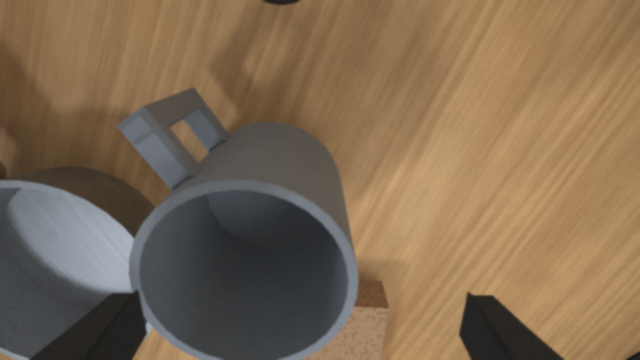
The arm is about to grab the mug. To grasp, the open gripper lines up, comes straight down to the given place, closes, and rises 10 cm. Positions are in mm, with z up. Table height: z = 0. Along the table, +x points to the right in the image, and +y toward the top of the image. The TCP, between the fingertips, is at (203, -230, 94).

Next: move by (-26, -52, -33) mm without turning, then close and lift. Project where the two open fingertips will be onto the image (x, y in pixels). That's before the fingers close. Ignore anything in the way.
(139, 351) and (364, 351)

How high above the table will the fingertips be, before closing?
61 mm

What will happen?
The fingers miss it, and close on air.

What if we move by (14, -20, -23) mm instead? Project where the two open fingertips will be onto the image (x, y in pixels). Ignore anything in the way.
(211, 311) and (467, 312)

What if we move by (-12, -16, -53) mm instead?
(174, 260) and (392, 262)

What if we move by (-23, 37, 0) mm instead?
(41, 211) and (403, 215)

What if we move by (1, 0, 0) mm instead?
(146, 311) and (465, 313)

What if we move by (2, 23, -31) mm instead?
(174, 208) and (446, 210)

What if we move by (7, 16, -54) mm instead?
(206, 200) and (438, 202)

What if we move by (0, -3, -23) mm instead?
(171, 276) and (439, 278)
